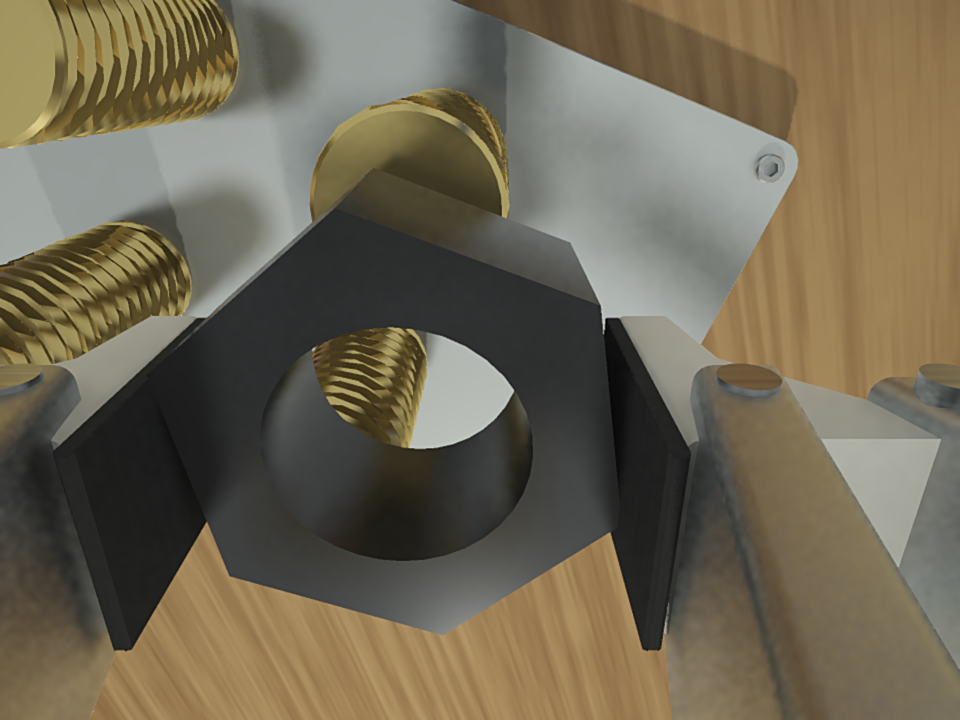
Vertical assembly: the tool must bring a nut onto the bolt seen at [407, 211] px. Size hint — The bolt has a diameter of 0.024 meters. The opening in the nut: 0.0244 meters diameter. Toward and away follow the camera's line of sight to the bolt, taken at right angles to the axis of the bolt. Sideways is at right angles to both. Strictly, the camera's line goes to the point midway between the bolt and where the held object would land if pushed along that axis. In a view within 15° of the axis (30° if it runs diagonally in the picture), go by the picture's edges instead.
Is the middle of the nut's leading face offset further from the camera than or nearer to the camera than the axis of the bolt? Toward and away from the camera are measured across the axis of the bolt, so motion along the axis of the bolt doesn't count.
further
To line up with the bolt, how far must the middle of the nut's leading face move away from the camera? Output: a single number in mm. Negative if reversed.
-14.5
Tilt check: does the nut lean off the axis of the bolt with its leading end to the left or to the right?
left
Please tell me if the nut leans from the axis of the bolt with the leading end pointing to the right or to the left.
left
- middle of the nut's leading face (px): (416, 359)
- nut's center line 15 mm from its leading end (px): (403, 423)
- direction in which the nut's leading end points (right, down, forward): [0.00, -0.41, 0.91]
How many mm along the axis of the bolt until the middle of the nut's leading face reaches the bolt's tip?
Unclear when looking along the axis: probably 0 to 9 mm. A side view would help.
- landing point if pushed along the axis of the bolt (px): (421, 341)
